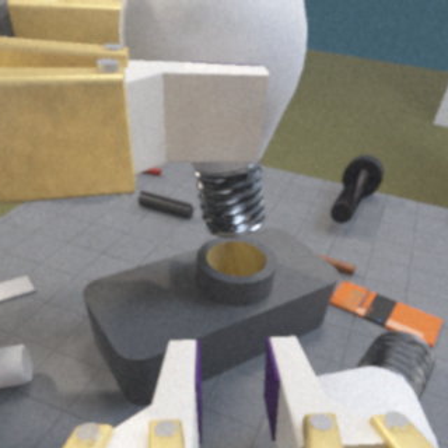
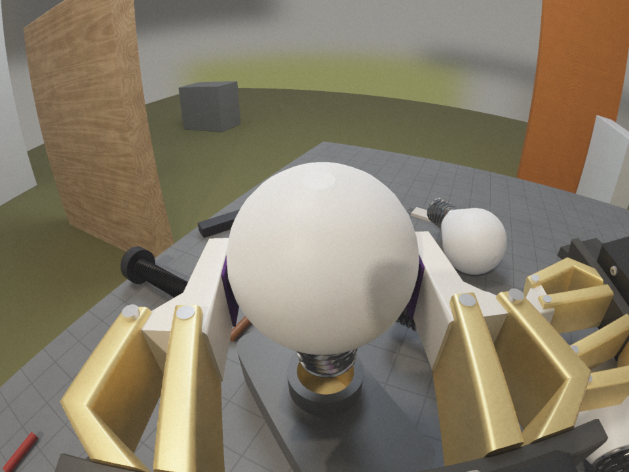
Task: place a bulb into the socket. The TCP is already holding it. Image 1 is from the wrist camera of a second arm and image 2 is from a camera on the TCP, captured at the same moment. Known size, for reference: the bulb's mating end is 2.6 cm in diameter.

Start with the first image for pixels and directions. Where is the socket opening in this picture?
(236, 257)
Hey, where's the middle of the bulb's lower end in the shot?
(234, 222)
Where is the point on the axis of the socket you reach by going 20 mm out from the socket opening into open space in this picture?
(241, 216)
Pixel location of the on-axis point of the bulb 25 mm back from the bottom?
(226, 160)
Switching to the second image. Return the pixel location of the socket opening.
(325, 370)
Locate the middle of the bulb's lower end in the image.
(327, 352)
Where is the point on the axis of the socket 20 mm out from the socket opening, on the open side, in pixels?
(326, 343)
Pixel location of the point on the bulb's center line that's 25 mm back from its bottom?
(325, 320)
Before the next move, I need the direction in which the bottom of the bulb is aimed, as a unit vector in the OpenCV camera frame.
[0.05, 0.73, 0.69]
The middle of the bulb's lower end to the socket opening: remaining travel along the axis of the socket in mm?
17.5 mm
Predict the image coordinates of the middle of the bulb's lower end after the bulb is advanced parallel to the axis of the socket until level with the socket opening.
(326, 375)
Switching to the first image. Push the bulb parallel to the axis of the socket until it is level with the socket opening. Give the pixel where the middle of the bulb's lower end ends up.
(230, 258)
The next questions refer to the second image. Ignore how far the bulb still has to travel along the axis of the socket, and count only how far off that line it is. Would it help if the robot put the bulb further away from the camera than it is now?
Yes
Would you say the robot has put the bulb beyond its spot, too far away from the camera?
No
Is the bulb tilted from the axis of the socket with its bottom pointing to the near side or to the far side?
Far side
